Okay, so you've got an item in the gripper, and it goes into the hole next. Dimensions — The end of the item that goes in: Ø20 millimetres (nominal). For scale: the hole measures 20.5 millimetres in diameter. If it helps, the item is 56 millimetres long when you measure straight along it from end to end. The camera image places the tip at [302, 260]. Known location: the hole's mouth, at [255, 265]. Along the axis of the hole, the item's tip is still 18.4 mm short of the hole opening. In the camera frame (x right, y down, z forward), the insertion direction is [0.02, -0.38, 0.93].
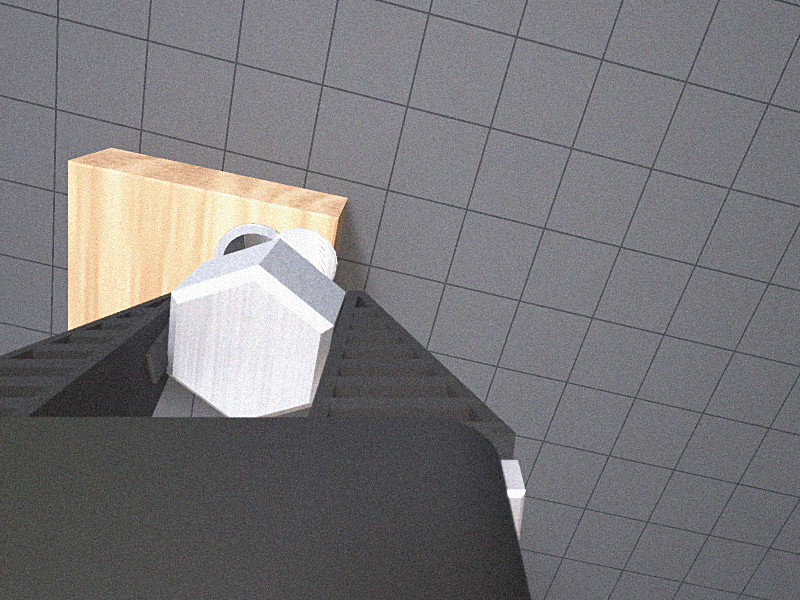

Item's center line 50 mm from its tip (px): [253, 341]
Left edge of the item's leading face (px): [270, 260]
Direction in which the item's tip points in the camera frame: [0.05, -0.39, 0.92]
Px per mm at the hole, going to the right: 3.2
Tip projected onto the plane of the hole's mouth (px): [312, 242]

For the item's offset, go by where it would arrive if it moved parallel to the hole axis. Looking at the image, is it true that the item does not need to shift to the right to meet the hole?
Yes

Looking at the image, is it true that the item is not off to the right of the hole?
No

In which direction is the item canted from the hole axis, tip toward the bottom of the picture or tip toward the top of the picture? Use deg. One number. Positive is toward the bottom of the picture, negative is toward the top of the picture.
-1

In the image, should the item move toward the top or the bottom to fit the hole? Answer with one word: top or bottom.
bottom

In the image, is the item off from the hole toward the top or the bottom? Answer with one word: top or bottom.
top

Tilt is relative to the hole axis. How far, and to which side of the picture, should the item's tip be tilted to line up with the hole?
2° to the left

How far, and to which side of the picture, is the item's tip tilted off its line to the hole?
2° to the right
